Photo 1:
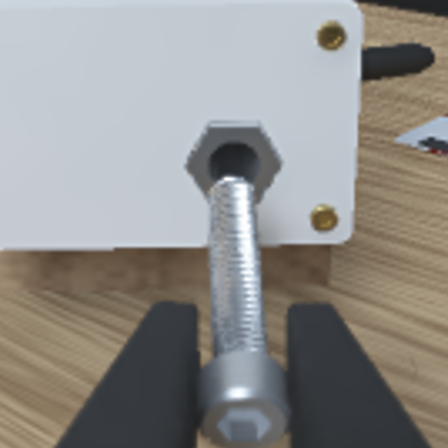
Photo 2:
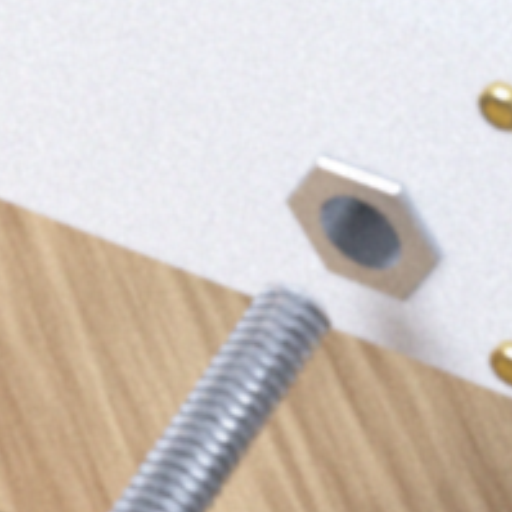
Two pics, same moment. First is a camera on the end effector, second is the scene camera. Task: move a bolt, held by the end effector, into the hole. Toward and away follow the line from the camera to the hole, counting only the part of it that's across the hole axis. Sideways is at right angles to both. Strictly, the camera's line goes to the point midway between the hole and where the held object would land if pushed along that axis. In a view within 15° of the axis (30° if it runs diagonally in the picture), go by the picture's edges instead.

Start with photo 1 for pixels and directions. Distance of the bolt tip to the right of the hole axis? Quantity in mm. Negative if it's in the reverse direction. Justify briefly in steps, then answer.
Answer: Leading end at (231, 195), hole at (234, 166)
Gap along the axis ≈ 9.8 mm
Pushed straight in, it lands at (229, 173)
Its miss has a component of 5.9 px to the left
Scale that way ≈ 5.65 px/mm
Offset = 5.9 / 5.65 = 1.0 mm
So: -1.0

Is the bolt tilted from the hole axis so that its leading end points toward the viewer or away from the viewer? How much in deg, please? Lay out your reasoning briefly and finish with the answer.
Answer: If it were straight, the bolt would be seen about 24° from end-on
It's seen about 36° from end-on
Its back end leans 36 - 24 = 12° away from the viewer, so its leading end points toward the viewer
So: 12° toward

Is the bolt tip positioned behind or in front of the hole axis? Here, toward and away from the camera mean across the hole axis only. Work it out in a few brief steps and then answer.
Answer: Photo 1: leading end at (231, 195), hole at (234, 166)
Photo 2: leading end at (299, 304), hole at (360, 232)
Let g be the gap along the axis, d the offset away from photo 1's camera, and s the offset to the right in photo 1
s ≈ -1.0 mm
In photo 1 it looks 4.8 mm out along the axis: 0.37 g + 0.93 d + 0.01 s = 4.8
In photo 2 it looks 8.9 mm out along the axis: 0.81 g + 0.48 d - 0.35 s = 8.9
Solving: g = 9.8 mm, d = 1.3 mm
So: behind
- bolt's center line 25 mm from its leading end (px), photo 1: (236, 293)
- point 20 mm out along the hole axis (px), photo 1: (240, 213)
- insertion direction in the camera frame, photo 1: [-0.09, -0.39, 0.91]
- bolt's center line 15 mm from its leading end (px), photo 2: (216, 427)
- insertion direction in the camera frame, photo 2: [0.44, -0.54, 0.72]
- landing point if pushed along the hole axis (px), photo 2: (353, 239)

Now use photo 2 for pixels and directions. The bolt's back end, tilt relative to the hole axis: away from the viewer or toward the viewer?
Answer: away

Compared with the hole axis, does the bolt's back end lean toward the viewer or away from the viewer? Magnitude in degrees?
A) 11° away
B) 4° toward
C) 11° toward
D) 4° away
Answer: A
